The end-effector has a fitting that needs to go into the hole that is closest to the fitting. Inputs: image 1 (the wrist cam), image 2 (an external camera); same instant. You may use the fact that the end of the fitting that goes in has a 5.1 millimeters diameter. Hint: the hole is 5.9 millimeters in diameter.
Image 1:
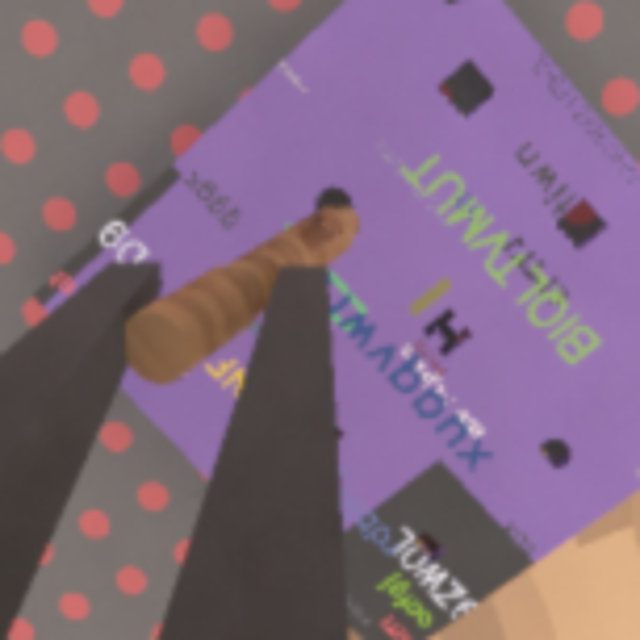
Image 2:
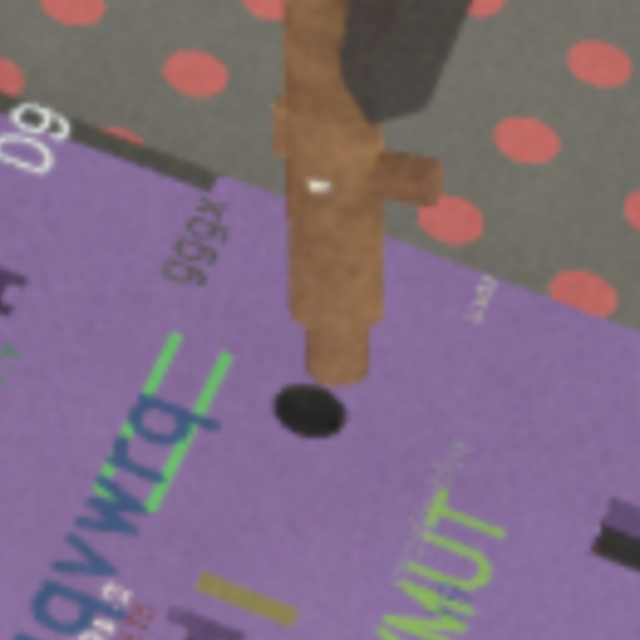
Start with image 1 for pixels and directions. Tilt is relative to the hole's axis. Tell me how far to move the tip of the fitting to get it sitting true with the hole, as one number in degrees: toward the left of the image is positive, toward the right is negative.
15.5°

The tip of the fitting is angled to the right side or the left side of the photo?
It is angled to the right side.

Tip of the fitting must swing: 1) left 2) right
1

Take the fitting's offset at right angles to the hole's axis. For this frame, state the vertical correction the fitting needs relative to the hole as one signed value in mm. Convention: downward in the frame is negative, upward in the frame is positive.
+0.8 mm

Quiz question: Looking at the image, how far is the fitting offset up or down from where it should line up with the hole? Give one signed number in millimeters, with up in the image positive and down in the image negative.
-0.8 mm

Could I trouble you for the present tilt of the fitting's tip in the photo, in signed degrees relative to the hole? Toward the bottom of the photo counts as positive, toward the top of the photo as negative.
-3.6°

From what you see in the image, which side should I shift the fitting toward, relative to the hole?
The left

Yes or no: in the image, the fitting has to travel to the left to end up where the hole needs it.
Yes

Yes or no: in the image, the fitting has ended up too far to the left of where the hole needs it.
No
